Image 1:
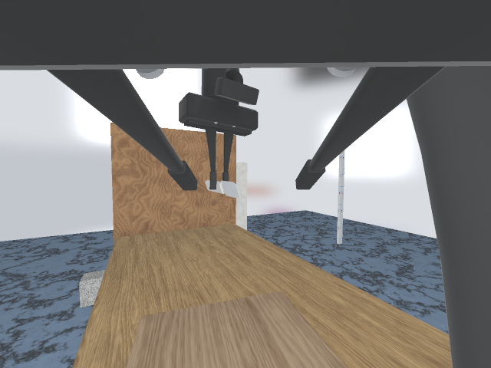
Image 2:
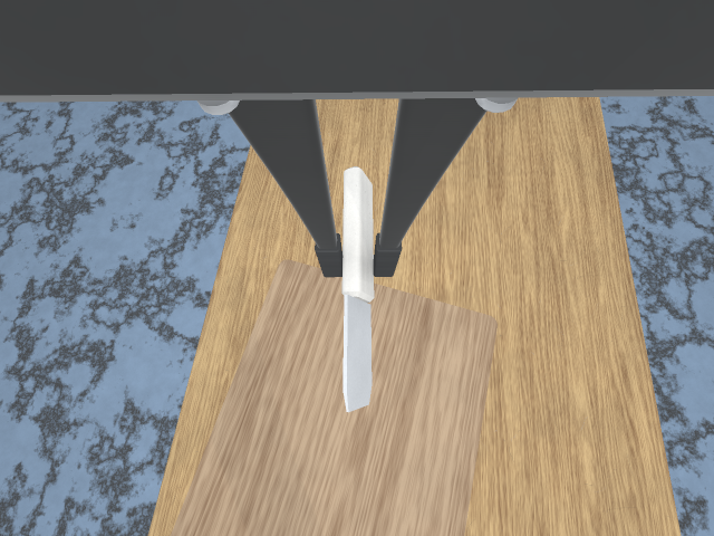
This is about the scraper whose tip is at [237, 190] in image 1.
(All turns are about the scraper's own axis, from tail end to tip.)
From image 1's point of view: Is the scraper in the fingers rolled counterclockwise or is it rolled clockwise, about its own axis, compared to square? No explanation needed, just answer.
Counterclockwise
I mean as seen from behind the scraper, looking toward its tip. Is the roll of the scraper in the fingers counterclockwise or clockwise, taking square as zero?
Clockwise
